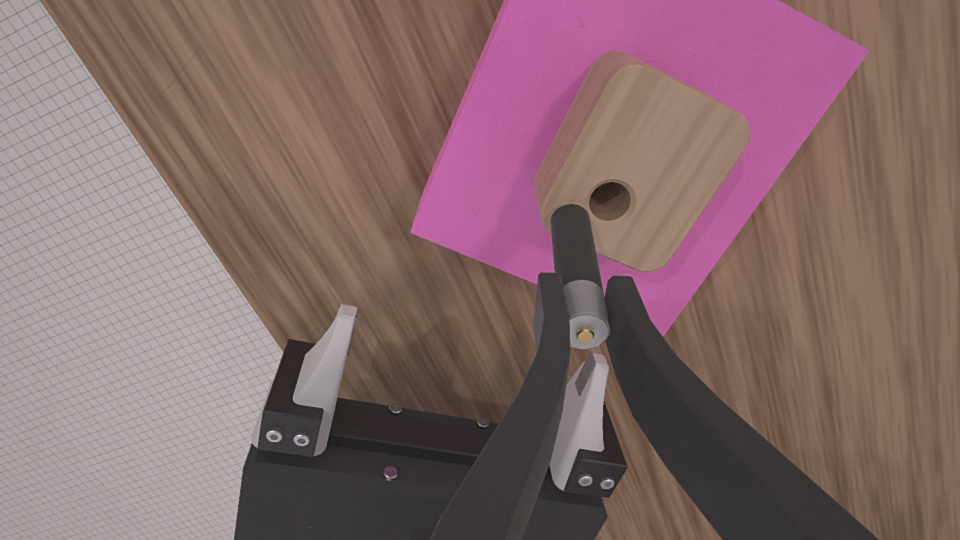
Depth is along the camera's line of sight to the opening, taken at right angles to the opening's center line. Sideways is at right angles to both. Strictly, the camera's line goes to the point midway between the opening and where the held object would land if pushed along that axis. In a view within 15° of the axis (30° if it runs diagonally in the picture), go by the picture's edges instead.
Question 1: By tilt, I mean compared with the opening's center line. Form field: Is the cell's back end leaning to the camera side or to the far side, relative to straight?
The back end leans 7° to the far side.
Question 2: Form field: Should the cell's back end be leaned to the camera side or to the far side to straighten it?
The back end should be leaned 7° to the camera side.
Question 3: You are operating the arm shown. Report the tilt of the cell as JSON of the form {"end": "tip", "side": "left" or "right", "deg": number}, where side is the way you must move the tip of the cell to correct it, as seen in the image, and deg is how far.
{"end": "tip", "side": "left", "deg": 6}
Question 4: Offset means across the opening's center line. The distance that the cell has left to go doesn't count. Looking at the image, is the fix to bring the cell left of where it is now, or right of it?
The fix is to bring it right.
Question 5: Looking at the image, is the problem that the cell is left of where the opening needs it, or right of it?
It's left of it.
